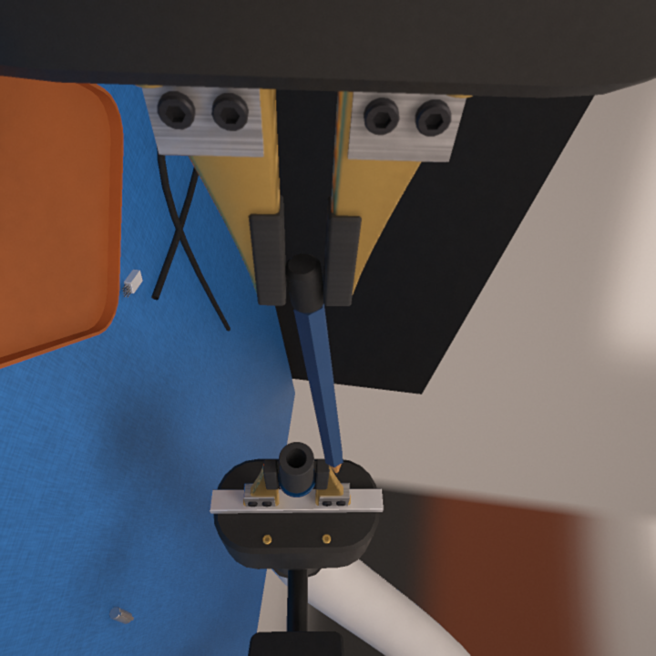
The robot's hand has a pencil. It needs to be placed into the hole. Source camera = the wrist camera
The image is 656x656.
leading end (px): (336, 473)
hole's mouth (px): (296, 458)
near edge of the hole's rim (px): (295, 468)
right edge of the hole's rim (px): (306, 458)
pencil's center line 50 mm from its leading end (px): (328, 426)
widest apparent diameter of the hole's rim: 21 px
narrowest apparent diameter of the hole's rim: 20 px
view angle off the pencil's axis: 19.3°
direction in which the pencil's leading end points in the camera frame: [0.07, 0.58, 0.81]
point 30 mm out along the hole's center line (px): (295, 433)
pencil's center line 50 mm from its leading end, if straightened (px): (344, 426)
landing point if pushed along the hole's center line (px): (334, 485)
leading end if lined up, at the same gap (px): (296, 445)

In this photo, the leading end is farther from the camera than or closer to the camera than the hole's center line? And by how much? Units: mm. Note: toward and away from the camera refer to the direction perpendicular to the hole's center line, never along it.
closer, 12 mm

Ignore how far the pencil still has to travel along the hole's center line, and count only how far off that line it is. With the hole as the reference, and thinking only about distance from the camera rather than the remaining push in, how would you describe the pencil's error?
Closer to the camera than the target

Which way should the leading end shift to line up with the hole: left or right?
left

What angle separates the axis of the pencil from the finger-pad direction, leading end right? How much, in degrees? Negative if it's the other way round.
6.6

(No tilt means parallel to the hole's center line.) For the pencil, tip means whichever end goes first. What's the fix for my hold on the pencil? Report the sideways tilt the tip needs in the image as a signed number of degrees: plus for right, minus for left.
-6.6°

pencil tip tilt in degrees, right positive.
6.6
